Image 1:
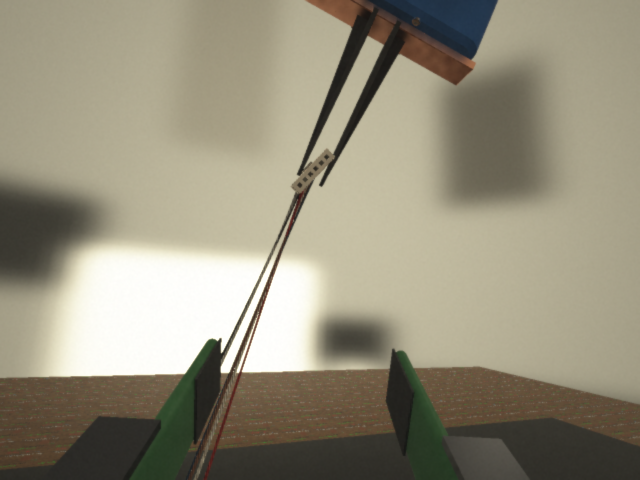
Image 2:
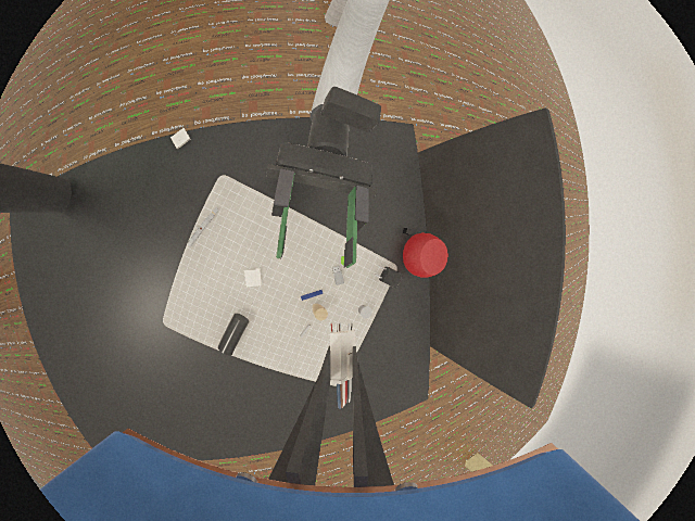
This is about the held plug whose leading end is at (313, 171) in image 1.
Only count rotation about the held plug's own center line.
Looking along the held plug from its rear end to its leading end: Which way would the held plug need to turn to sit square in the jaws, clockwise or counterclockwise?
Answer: clockwise
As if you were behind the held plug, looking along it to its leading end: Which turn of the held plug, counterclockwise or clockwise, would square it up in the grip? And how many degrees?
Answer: clockwise, 18°
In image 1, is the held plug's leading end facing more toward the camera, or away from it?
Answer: toward
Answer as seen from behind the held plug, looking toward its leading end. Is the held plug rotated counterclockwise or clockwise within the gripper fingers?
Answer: counterclockwise
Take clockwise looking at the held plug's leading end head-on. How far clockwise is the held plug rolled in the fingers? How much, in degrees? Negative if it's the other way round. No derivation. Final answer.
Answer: +18
